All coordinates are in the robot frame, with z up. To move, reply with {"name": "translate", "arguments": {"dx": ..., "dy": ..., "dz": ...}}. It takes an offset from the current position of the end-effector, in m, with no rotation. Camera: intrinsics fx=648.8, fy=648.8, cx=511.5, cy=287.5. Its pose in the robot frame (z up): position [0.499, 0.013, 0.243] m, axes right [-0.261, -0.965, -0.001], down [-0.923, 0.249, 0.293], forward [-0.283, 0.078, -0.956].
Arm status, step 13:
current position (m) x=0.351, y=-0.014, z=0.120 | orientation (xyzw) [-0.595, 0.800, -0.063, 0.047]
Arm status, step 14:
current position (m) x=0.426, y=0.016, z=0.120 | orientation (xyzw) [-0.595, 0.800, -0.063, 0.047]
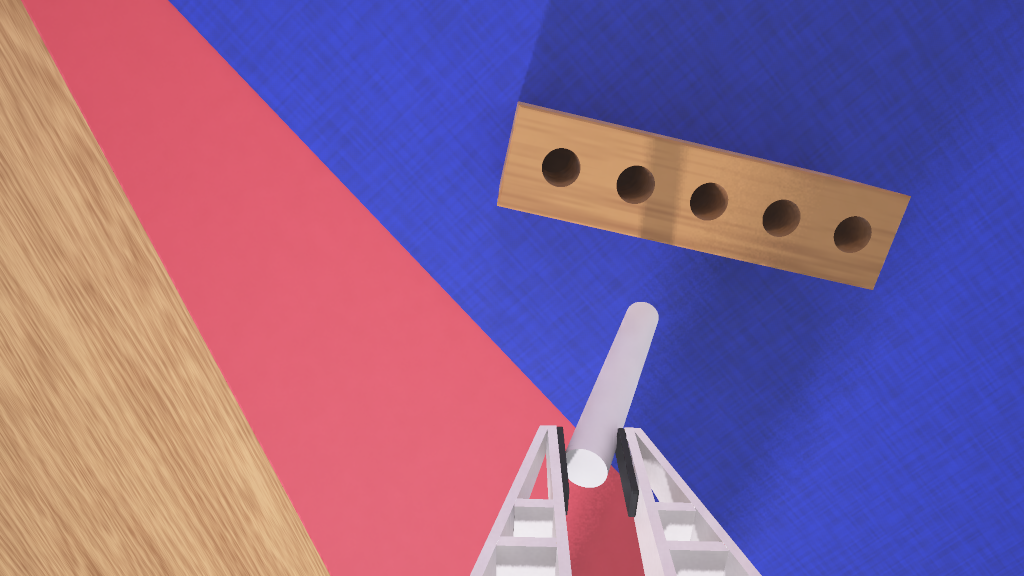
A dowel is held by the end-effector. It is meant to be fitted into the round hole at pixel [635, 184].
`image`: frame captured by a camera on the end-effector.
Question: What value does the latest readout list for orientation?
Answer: [-0.595, 0.800, -0.063, 0.047]
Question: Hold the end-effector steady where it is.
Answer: {"name": "translate", "arguments": {"dx": 0.000, "dy": 0.000, "dz": 0.000}}
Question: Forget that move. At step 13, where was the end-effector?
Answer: x=0.351, y=-0.014, z=0.120
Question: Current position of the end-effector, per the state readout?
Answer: x=0.426, y=0.016, z=0.120
